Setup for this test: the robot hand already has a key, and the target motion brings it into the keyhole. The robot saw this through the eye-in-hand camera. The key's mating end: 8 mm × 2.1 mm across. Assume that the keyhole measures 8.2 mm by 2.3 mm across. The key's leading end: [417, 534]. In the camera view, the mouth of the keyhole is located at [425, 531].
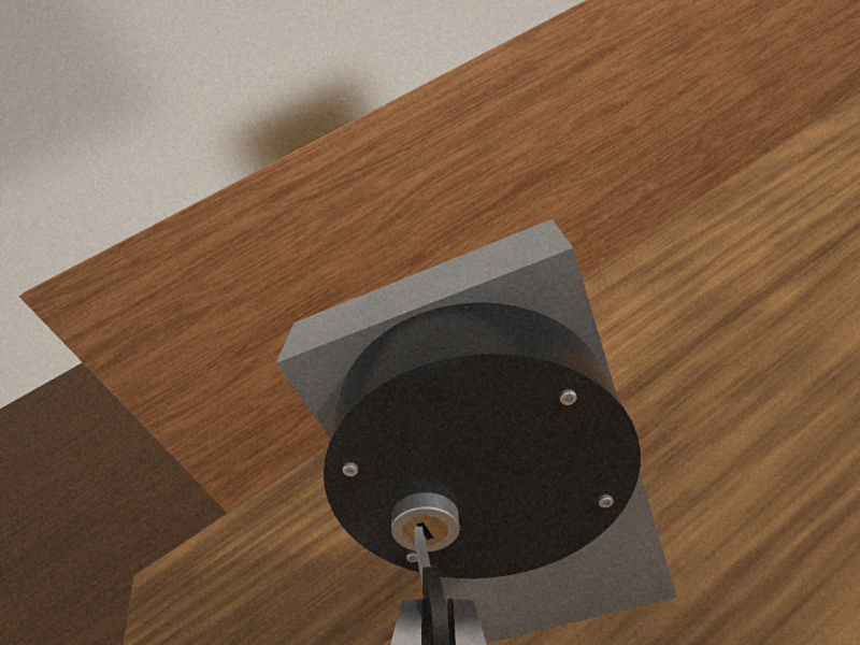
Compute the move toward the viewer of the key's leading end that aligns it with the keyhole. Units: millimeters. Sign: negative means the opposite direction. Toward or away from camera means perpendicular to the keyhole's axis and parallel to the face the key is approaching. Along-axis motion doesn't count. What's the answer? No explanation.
-2.8

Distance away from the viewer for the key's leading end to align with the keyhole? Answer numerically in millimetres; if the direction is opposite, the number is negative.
+2.8

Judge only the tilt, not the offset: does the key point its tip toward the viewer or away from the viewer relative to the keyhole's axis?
Away

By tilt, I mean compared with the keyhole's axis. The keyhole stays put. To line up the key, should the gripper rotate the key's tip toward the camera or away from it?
Rotate the tip 22.9° toward the camera.

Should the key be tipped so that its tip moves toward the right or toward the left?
Its tip should move toward the right.

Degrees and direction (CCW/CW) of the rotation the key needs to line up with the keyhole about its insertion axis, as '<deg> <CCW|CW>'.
23.2 CCW

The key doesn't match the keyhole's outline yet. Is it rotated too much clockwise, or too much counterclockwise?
It's rotated too much clockwise.

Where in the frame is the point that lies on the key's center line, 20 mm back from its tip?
[426, 577]

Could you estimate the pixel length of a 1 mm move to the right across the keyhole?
3.3

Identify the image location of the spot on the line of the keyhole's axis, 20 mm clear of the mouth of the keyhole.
[426, 596]

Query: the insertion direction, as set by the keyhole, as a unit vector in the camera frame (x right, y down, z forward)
[-0.02, -0.50, 0.87]

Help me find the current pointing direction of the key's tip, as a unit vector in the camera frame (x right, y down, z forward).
[-0.13, -0.12, 0.98]

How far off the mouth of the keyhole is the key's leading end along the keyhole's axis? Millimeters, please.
3.0 mm

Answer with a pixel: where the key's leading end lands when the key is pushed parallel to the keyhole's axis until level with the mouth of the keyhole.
[417, 525]

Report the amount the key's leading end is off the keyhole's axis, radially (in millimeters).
3.6
